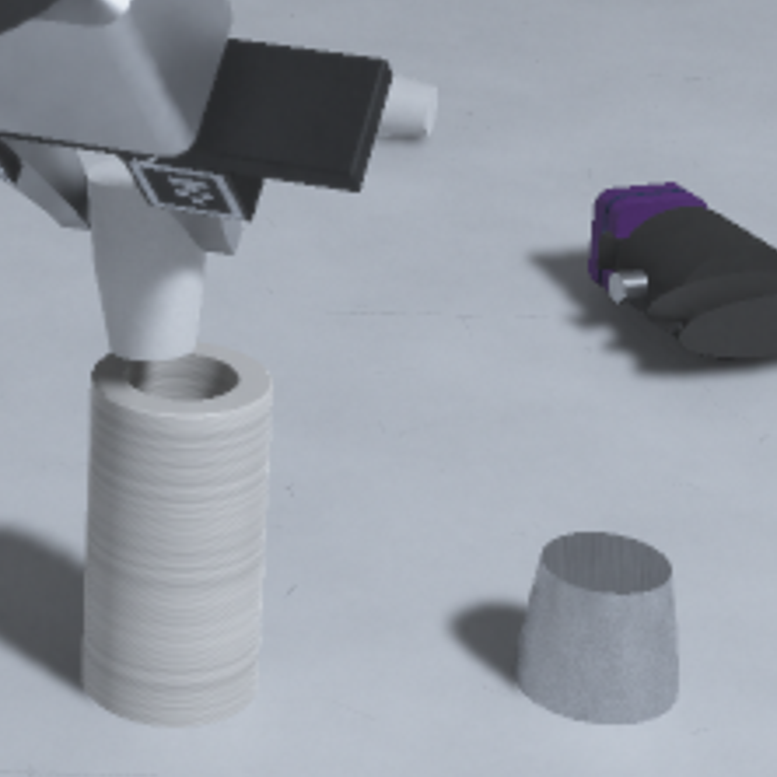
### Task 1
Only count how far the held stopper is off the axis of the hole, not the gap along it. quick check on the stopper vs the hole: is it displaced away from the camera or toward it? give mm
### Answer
toward the camera, 2.7 mm
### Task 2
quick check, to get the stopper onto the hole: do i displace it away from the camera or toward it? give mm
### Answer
away from the camera, 2.7 mm
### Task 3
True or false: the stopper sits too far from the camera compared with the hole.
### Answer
False
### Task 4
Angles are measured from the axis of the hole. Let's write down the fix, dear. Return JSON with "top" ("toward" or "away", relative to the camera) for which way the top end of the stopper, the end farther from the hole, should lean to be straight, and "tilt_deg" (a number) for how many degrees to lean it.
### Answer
{"top": "toward", "tilt_deg": 3}
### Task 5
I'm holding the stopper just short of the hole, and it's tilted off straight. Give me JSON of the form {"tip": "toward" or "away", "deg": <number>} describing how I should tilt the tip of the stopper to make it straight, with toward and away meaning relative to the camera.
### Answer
{"tip": "away", "deg": 3}
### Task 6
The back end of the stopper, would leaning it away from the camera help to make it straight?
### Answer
No
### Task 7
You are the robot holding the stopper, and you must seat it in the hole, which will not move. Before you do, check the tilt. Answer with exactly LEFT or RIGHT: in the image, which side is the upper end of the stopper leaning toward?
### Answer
LEFT
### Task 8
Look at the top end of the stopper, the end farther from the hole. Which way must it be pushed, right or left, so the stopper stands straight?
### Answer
Right
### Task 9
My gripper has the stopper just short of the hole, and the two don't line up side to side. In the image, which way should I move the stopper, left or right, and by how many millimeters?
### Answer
Right, 5.2 mm
